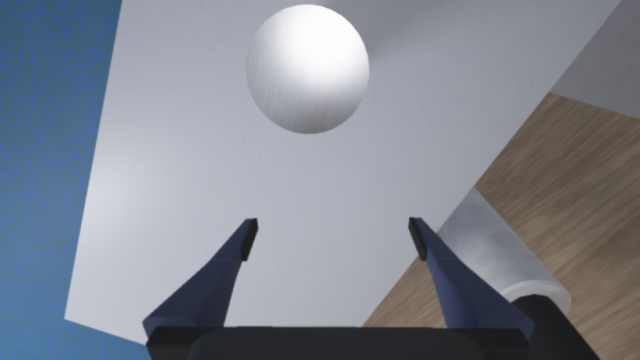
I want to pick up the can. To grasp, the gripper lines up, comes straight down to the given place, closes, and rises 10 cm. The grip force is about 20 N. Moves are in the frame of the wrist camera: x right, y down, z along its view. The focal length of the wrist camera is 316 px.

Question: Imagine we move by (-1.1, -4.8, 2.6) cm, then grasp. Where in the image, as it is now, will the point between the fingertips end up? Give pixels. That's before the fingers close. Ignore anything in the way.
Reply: (309, 125)

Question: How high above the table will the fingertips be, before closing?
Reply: 11.3 cm

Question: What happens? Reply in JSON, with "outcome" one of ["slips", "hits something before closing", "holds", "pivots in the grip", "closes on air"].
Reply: {"outcome": "slips"}
